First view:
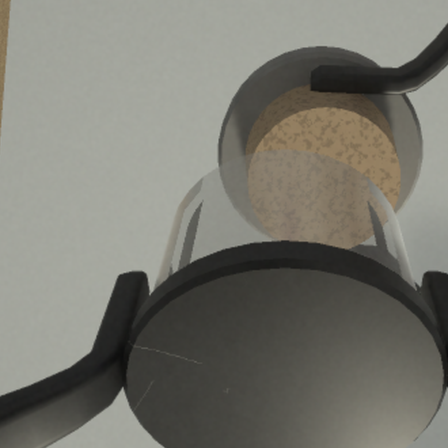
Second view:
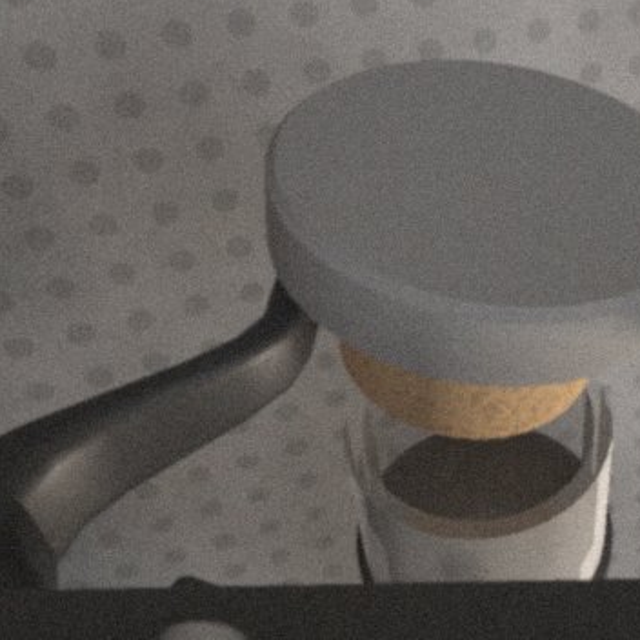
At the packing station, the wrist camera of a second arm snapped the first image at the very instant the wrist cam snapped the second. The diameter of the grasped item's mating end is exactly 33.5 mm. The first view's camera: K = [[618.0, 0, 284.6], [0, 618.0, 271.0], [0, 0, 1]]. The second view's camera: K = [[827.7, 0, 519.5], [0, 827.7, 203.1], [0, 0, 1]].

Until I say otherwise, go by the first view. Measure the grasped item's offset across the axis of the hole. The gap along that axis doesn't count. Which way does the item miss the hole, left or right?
right
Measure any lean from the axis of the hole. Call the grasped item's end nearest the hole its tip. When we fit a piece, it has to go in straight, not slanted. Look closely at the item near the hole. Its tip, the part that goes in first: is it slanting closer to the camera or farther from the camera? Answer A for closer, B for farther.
A
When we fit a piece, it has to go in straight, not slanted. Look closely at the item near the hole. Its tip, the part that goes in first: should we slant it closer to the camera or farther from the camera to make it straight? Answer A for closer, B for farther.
B
